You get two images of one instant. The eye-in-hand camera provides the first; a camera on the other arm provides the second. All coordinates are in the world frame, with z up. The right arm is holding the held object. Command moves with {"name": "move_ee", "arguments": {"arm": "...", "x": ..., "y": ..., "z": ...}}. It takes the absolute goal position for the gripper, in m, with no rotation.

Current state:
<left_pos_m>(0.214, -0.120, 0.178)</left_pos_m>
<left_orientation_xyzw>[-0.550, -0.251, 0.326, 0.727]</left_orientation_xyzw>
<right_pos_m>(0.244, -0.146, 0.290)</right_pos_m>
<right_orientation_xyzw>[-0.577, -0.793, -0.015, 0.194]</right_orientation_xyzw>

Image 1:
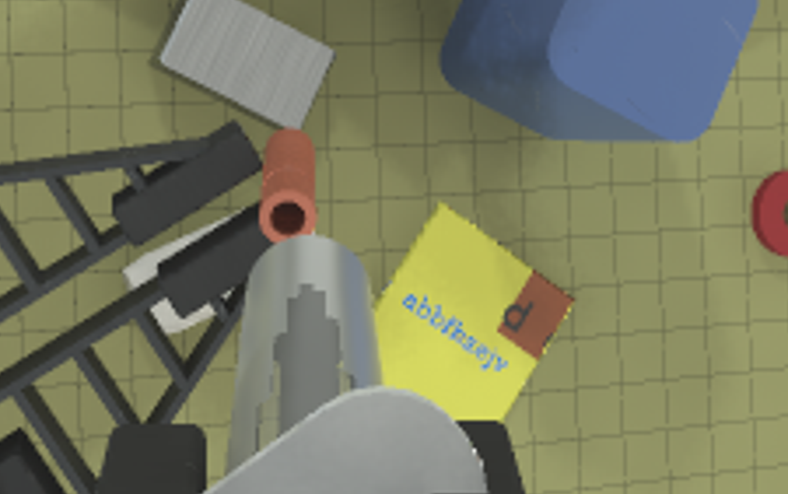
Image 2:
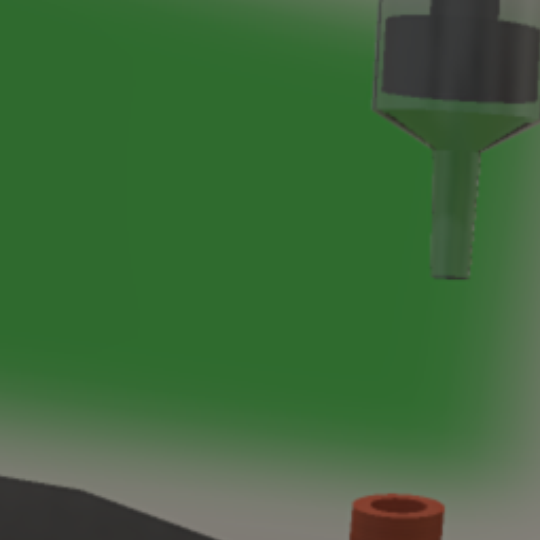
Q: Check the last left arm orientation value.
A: [-0.550, -0.251, 0.326, 0.727]
